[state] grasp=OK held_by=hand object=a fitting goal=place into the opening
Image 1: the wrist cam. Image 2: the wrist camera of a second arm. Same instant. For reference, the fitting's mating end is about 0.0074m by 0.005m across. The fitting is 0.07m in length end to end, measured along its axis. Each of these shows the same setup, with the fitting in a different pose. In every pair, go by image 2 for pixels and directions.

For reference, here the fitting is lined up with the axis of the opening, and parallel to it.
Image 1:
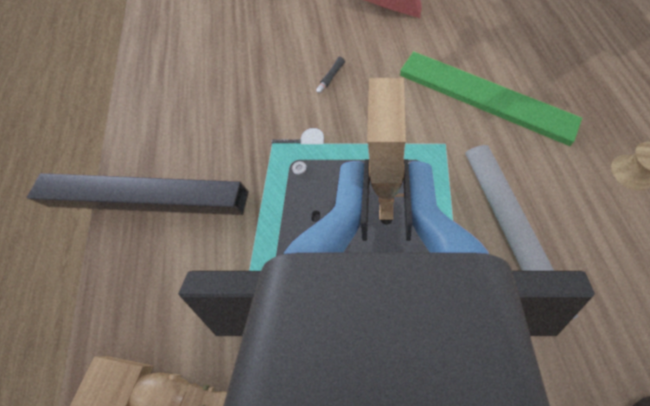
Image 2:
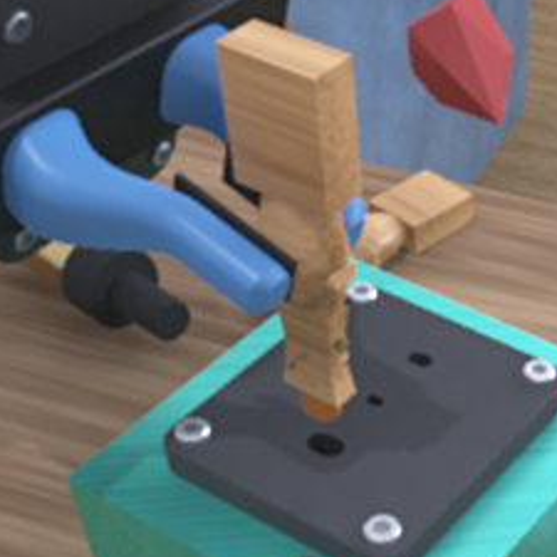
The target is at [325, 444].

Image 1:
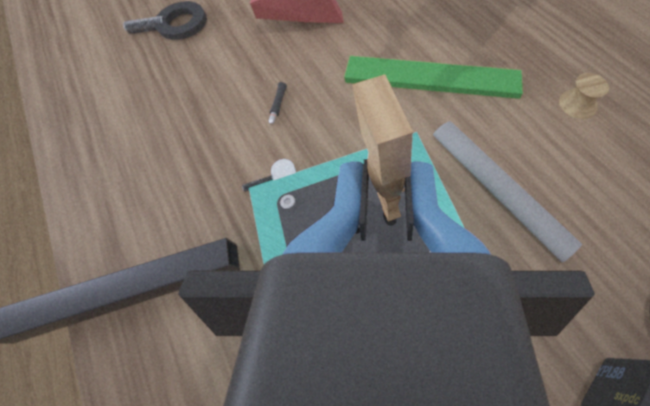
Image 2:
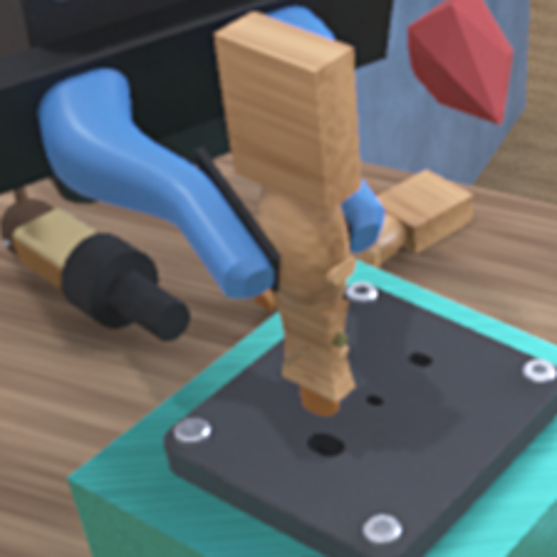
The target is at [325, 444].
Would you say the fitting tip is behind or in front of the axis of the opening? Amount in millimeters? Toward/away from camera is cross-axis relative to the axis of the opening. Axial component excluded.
0 mm

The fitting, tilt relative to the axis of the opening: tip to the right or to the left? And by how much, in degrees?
0 degrees

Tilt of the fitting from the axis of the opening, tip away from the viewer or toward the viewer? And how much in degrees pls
0 degrees

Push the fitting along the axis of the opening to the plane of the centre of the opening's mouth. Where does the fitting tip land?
[325, 444]

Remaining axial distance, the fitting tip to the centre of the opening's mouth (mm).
10 mm

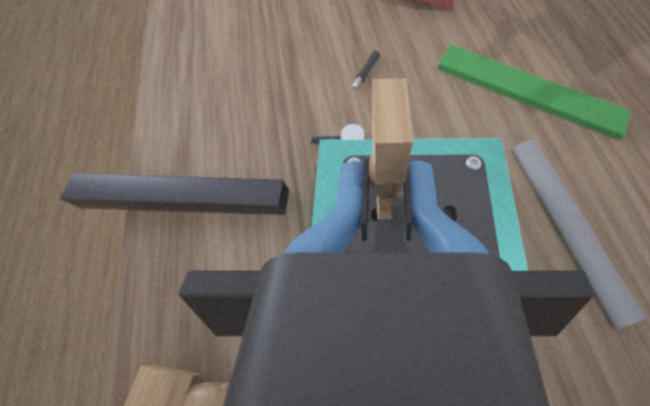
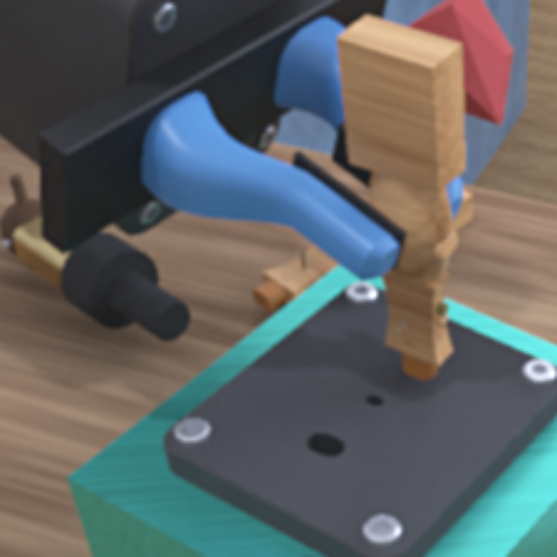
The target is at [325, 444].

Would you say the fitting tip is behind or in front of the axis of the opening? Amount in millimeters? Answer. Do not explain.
20 mm behind

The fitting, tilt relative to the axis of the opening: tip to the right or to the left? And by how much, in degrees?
2 degrees right

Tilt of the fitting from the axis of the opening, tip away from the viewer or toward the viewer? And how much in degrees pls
1 degree away

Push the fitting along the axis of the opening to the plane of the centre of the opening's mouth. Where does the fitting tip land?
[420, 372]

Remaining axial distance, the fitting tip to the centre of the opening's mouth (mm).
1 mm

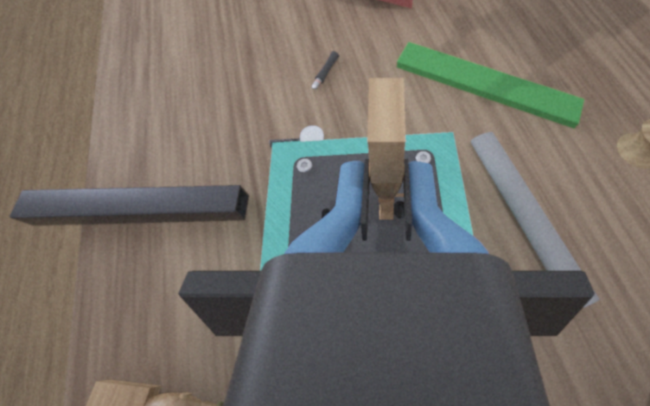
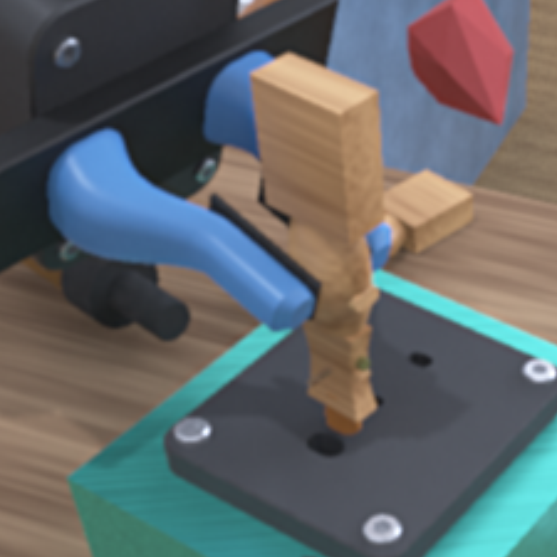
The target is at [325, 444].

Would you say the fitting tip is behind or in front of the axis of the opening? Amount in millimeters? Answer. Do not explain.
4 mm behind

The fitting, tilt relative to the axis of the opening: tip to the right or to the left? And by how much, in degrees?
0 degrees

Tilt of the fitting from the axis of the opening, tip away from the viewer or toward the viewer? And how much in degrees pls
0 degrees

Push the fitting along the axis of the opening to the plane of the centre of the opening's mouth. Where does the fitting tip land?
[344, 428]

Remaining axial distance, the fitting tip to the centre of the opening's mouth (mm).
1 mm

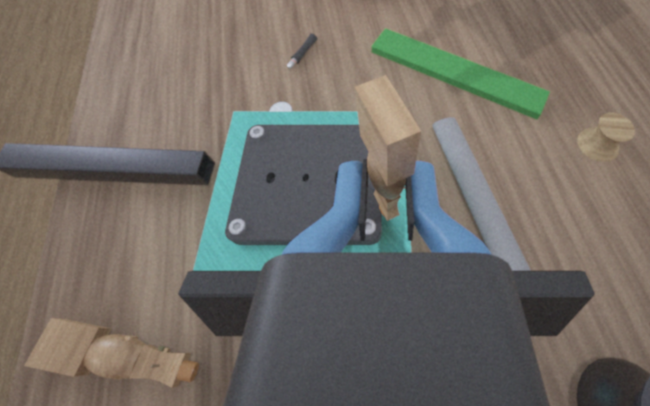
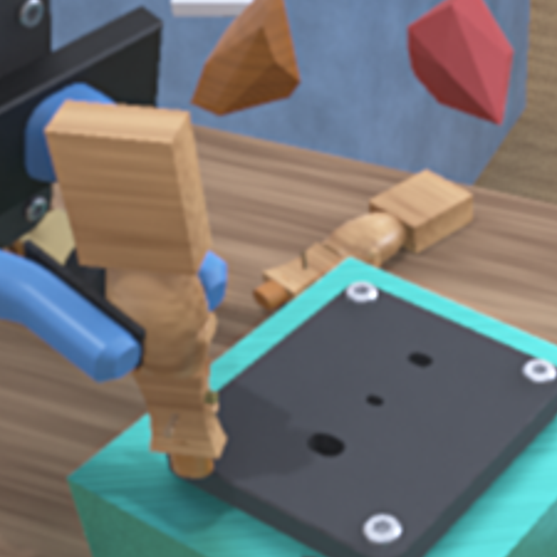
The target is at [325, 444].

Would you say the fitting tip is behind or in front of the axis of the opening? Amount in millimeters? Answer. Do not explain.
3 mm in front

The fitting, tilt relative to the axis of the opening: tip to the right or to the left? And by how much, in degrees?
0 degrees

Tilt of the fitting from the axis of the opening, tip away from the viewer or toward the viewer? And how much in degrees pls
0 degrees

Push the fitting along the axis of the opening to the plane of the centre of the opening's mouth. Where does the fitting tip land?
[194, 473]

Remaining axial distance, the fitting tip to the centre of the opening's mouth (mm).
1 mm

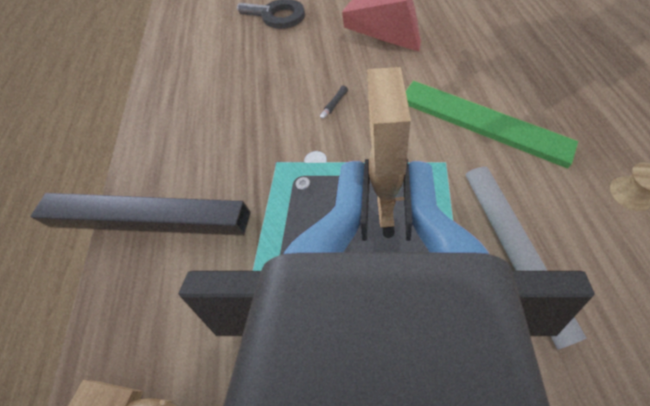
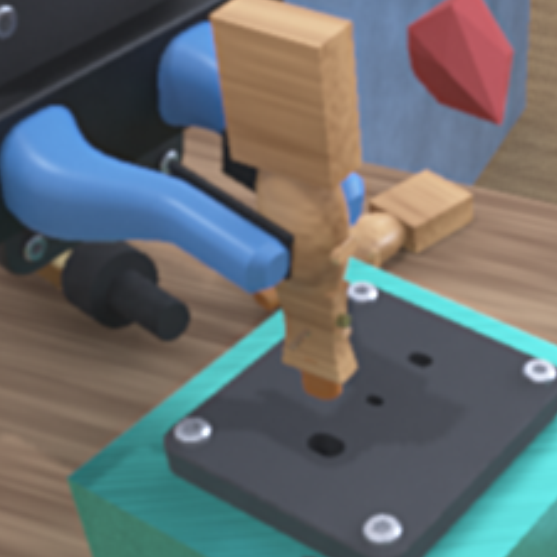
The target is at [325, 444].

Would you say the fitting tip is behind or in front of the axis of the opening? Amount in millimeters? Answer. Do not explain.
1 mm behind

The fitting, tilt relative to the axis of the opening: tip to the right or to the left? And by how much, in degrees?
0 degrees

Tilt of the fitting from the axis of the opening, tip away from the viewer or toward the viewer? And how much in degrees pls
0 degrees

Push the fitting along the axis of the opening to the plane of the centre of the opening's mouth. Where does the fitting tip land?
[327, 440]

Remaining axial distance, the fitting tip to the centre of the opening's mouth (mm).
13 mm
